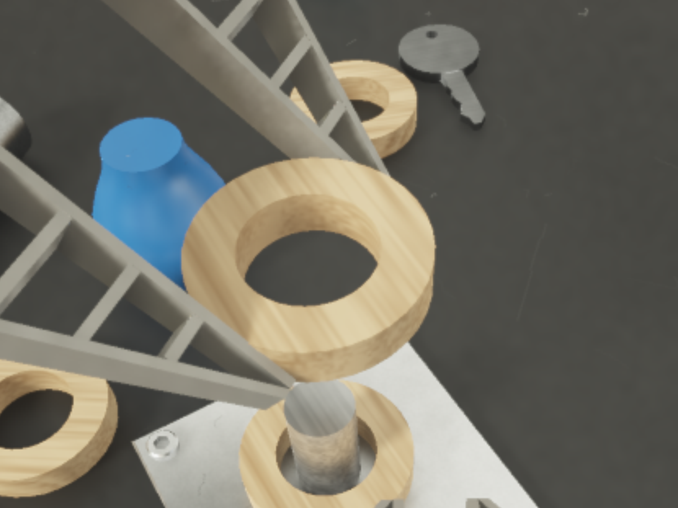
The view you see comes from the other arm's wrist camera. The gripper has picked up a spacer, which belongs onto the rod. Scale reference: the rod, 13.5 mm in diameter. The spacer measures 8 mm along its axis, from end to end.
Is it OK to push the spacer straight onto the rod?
Not yet. Tilt the spacer's top 3° further from the camera, pivoting on its bottom. Then slide it straight on.
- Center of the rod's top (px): [319, 406]
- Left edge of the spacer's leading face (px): [193, 298]
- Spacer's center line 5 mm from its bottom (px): [309, 260]
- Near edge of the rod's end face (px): [323, 436]
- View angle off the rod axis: 34°
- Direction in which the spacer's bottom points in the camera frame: [0.02, 0.48, 0.88]
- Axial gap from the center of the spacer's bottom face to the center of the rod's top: 34 mm
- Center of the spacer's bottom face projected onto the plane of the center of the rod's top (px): [330, 409]
